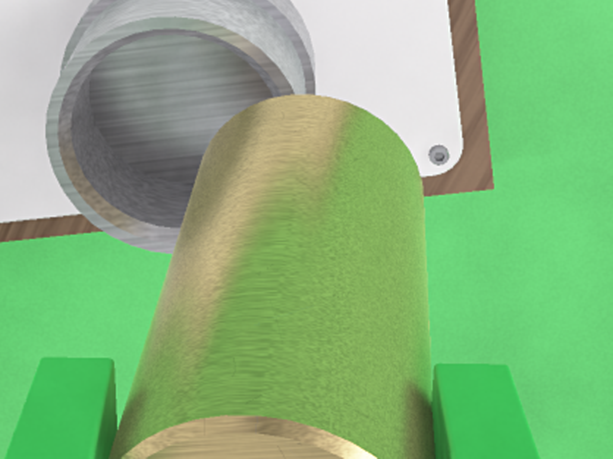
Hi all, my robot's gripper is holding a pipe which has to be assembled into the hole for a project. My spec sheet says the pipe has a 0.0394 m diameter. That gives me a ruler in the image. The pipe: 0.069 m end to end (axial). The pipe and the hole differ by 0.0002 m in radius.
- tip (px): x=309, y=194
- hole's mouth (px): x=174, y=139
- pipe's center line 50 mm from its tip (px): x=279, y=426
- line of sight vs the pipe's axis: 35 degrees
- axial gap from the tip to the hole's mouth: 11 mm
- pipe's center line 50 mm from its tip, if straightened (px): x=309, y=404
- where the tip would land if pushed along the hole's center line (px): x=309, y=161

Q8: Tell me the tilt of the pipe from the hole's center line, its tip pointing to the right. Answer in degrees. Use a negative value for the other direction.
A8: 4

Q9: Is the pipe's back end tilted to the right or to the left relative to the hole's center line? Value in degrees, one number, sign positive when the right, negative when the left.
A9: -4

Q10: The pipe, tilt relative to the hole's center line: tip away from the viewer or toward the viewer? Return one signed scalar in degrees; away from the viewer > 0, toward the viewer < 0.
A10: -5

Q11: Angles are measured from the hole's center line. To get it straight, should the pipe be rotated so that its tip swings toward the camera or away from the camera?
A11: Away from the camera

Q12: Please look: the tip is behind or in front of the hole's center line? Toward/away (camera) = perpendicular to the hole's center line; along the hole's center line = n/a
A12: behind

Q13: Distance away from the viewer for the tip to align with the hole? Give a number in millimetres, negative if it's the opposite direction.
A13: -1
